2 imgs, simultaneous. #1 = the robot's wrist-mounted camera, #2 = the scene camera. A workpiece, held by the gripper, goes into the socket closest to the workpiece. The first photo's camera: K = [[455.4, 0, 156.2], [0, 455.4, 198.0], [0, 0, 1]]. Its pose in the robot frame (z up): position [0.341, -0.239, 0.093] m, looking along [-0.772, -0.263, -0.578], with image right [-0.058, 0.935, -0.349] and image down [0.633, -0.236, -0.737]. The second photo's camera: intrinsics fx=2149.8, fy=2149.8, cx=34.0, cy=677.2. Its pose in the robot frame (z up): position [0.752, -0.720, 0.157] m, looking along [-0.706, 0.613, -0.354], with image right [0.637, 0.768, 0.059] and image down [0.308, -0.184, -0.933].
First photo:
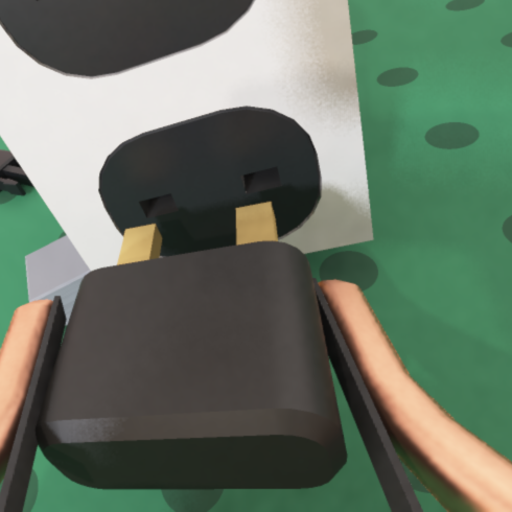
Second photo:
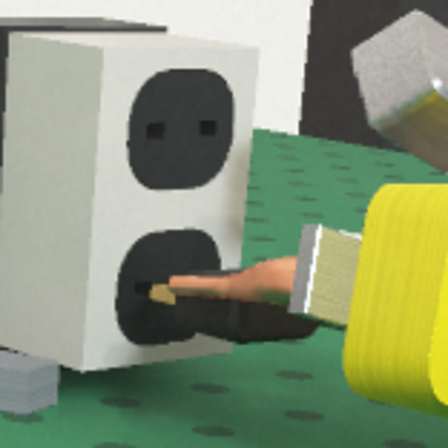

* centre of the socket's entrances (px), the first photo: [208, 193]
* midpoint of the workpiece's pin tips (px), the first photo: [197, 222]
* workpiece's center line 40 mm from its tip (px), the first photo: [182, 439]
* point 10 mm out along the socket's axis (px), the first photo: [209, 226]
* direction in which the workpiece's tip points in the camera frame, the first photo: [0.12, -0.63, 0.77]
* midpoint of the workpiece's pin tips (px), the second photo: [185, 289]
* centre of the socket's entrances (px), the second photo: [169, 287]
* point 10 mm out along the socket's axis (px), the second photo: [191, 293]
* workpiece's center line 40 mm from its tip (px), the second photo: [273, 311]
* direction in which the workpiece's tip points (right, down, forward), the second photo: [-0.60, -0.30, 0.75]
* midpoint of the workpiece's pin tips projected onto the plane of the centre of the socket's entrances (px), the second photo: [164, 283]
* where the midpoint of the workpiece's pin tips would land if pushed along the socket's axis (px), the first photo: [197, 191]

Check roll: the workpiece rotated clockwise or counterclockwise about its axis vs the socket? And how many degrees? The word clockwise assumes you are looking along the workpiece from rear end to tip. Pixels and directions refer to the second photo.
clockwise, 1 degree

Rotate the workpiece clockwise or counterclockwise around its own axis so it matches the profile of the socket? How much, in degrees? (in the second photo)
counterclockwise, 1 degree

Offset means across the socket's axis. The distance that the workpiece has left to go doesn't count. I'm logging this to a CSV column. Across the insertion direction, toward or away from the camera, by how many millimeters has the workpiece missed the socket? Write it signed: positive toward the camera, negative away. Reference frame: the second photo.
2.3

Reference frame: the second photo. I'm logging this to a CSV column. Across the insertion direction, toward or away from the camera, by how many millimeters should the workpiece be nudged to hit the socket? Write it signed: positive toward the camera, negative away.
-2.3

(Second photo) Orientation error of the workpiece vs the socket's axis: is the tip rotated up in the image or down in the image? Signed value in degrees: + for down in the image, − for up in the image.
0

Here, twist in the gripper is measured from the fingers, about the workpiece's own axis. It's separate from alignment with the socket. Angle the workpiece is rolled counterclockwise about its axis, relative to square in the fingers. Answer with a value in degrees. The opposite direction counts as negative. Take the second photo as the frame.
15

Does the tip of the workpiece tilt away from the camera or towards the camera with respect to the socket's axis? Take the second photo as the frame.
away
